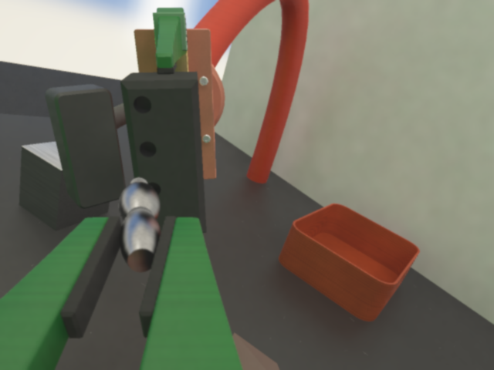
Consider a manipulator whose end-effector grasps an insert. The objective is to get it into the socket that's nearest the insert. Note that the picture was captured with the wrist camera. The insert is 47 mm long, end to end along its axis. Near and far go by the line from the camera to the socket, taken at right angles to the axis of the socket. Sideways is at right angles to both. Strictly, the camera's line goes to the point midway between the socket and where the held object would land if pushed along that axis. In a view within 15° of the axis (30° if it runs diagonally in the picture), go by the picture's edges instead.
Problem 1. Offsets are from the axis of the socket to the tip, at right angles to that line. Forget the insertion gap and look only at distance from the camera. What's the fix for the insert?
Move it toward the camera.

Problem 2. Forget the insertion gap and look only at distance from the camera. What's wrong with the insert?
Too far from the camera.

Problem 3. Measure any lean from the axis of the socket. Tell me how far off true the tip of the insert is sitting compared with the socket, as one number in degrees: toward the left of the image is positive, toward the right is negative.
5°

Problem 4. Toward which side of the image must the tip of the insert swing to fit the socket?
Right

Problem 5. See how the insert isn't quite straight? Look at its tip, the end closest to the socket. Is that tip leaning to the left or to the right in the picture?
Left

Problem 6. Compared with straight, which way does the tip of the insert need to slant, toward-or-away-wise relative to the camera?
Toward the camera

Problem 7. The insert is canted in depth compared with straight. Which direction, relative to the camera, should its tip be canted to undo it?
Toward the camera
